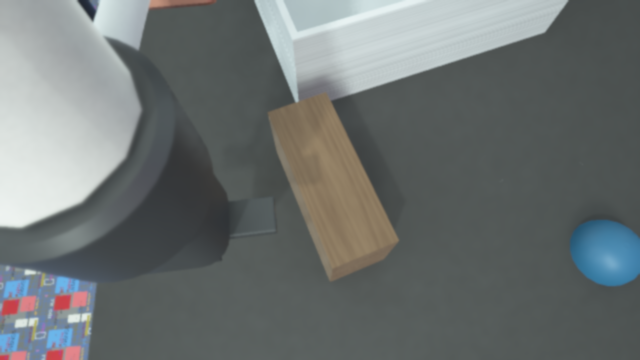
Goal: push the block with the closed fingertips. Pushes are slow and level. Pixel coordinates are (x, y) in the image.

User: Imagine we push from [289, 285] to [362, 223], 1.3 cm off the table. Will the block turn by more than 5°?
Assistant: Yes.
